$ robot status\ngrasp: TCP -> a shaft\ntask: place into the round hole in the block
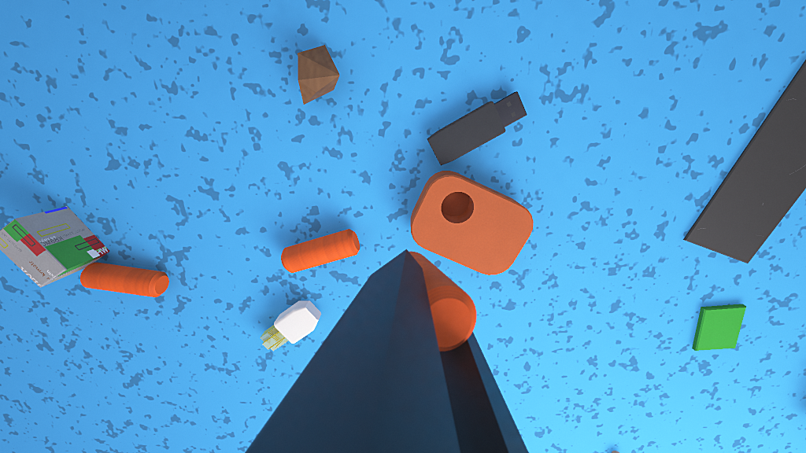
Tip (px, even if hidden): (408, 271)
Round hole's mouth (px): (457, 207)
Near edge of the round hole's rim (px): (454, 192)
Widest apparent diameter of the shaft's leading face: 32 px
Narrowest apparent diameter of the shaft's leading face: 30 px
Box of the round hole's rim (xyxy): [441, 191, 473, 223]
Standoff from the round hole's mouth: 54 mm
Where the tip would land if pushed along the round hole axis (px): (409, 223)
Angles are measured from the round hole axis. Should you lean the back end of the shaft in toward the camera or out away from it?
away
